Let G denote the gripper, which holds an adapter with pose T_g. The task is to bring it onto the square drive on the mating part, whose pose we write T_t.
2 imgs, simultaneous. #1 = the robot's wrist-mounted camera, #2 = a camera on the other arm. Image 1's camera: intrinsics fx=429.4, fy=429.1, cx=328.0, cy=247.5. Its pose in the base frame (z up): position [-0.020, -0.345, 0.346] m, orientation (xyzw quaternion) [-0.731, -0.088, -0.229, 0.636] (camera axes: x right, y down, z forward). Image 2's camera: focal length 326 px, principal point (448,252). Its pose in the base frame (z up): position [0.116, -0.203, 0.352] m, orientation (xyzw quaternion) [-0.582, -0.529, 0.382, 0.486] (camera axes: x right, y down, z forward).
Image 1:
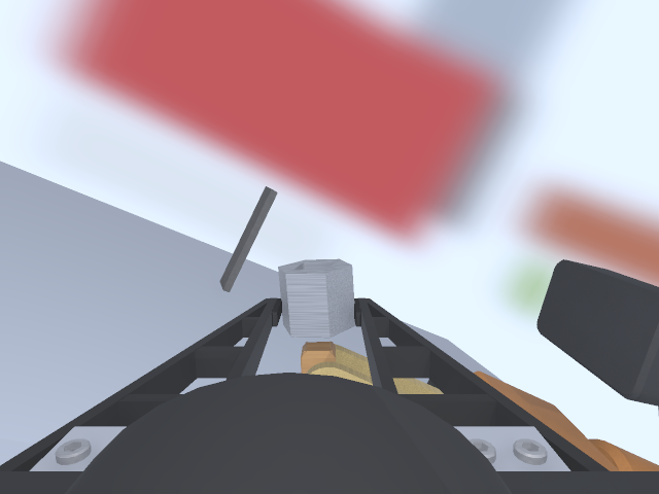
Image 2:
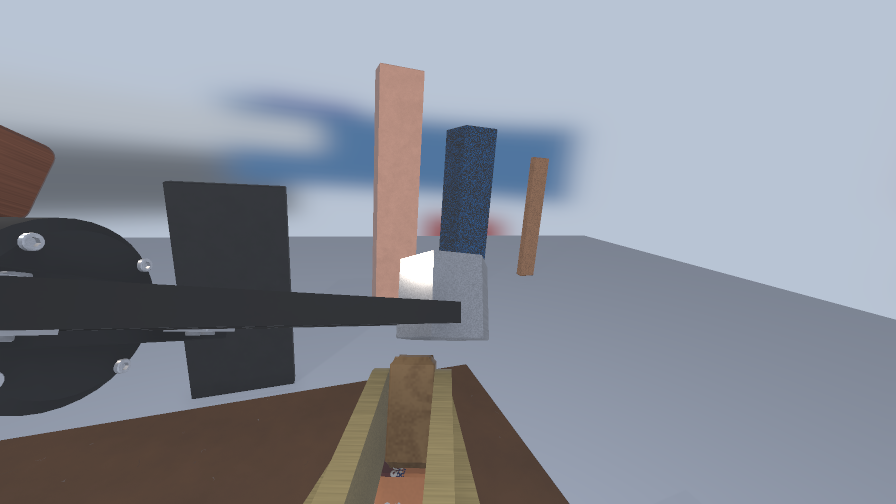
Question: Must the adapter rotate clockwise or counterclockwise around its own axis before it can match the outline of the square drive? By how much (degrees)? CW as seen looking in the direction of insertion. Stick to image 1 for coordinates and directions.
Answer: Counterclockwise, 12°

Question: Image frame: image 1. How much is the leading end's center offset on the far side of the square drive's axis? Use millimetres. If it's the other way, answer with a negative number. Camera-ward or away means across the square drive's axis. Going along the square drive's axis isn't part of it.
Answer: 8.8

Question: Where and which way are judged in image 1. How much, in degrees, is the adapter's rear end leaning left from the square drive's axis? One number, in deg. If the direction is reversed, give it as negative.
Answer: 3

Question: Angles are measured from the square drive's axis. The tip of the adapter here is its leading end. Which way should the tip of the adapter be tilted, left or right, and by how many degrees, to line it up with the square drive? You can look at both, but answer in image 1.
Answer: Left, 3 degrees
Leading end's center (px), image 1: (318,325)
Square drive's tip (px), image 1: (318,346)
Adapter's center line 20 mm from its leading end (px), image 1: (315,275)
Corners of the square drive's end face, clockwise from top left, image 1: (305,341), (332,340), (332,351), (303,352)
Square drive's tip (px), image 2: (414,355)
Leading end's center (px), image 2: (444,339)
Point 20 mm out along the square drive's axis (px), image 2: (417,289)
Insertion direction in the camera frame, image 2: [-0.01, 0.97, -0.24]
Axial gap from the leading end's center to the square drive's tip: 4.9 mm
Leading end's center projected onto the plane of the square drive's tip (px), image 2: (444,356)
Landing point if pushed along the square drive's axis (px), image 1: (319,337)

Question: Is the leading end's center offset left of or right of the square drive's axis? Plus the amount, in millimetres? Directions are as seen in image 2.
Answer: Right, 8.8 mm

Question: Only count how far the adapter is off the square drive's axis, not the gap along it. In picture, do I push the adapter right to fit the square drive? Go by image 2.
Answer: No
